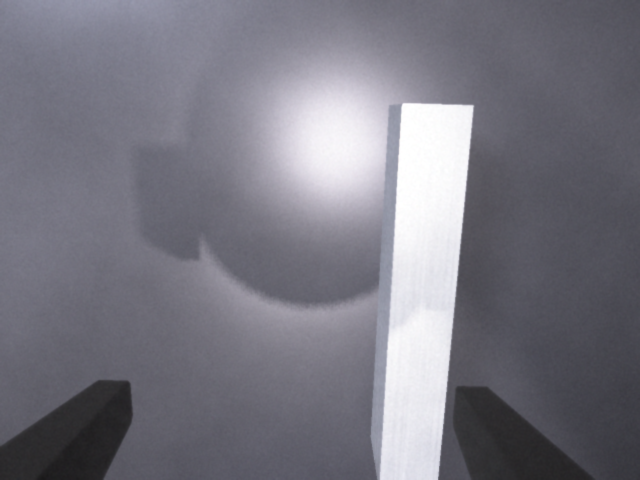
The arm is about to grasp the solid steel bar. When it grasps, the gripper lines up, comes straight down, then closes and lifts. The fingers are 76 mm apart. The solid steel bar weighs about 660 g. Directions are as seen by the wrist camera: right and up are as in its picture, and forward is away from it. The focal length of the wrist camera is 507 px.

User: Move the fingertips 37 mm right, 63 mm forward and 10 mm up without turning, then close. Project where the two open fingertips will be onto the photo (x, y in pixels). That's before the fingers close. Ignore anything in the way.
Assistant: [300, 317] and [510, 320]

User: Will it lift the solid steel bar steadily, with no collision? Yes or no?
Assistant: Yes
